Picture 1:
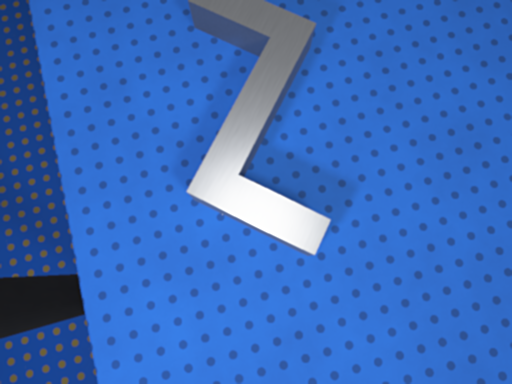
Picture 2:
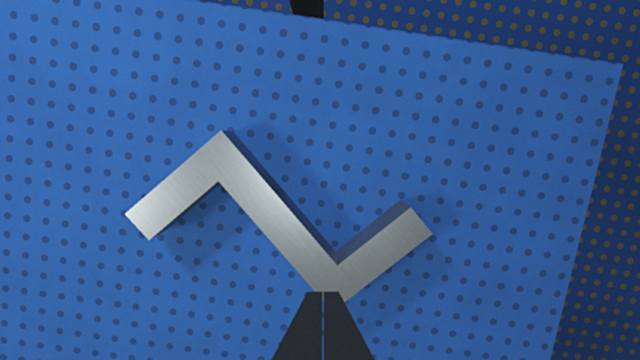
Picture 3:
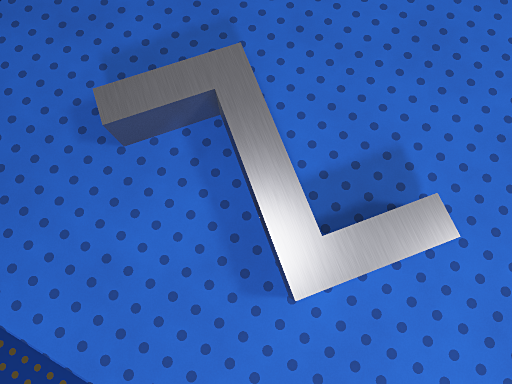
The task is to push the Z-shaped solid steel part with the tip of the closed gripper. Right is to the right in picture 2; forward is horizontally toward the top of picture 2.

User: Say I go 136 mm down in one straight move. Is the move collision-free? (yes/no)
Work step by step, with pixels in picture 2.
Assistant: Path of the gripper's tip: (323, 306) to (323, 206)
Height above the table: 201 mm to 66 mm
Nothing is in the way.
Answer: yes
